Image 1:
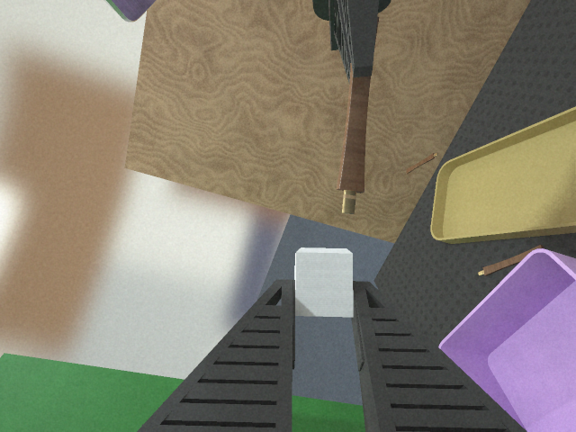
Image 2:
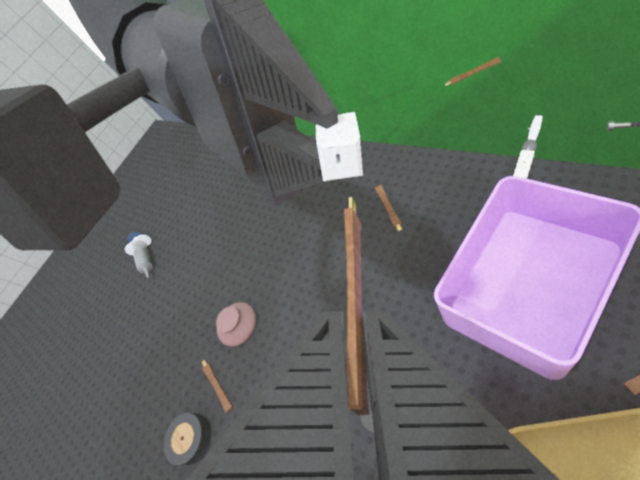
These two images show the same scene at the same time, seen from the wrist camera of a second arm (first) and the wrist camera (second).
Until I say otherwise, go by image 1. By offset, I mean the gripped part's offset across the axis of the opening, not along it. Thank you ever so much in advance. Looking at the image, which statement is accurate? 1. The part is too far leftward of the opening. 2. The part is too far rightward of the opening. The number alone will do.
2

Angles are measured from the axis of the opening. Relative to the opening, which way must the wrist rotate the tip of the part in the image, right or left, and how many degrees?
Right, 5.3 degrees

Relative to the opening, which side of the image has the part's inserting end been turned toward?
Left

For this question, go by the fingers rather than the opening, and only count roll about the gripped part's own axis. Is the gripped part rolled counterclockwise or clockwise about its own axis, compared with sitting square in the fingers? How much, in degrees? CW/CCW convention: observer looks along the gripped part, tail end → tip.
Counterclockwise, 24.1°

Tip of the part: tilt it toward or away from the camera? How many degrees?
Toward, 3.8°

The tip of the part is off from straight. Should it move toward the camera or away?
toward

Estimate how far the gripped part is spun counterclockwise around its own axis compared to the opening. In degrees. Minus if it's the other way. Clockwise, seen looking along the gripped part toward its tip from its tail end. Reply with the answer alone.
+15.0

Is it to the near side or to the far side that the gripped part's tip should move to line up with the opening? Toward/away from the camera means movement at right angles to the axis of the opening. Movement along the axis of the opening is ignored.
Near side

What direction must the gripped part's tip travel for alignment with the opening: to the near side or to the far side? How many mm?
Near side, 4 mm

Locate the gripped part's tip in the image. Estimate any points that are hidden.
[348, 213]

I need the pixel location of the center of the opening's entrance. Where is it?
[317, 249]

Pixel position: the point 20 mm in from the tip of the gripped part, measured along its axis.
[353, 151]

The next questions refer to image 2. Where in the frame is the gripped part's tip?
[352, 201]

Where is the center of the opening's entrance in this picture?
[338, 158]

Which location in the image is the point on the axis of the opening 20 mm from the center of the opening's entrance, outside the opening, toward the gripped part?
[342, 195]

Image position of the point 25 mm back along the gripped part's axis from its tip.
[353, 261]

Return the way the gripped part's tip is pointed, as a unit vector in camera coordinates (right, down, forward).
[0.04, -0.77, 0.63]

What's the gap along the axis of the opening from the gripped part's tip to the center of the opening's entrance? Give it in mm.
11 mm

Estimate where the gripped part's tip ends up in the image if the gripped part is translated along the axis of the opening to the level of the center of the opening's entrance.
[349, 181]

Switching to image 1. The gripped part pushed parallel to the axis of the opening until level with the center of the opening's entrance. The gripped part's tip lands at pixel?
[348, 250]

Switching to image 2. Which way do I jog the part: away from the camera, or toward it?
toward

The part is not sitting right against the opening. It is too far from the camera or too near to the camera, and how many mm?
Too far from the camera, by 10 mm.
